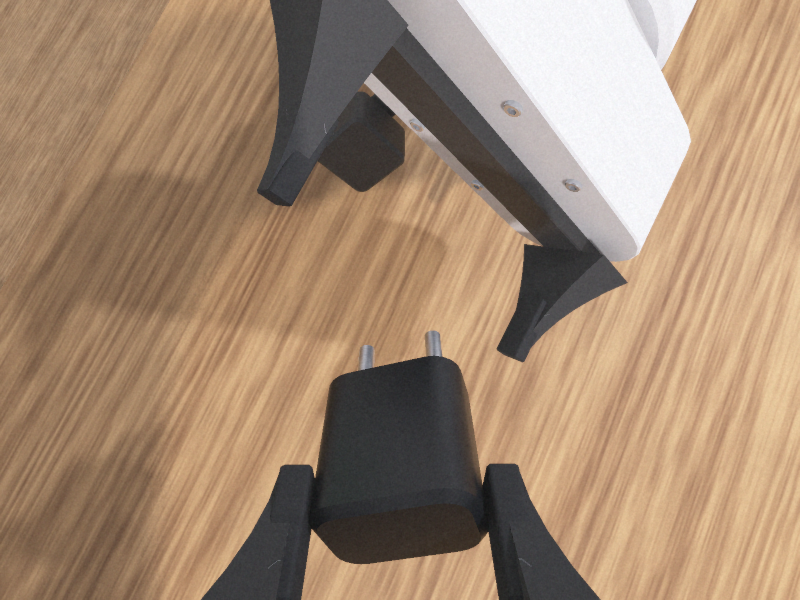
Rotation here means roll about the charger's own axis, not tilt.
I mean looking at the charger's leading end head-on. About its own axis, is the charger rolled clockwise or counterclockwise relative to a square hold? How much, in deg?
Clockwise, 16°

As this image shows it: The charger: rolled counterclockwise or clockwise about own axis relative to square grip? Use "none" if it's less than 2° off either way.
Counterclockwise
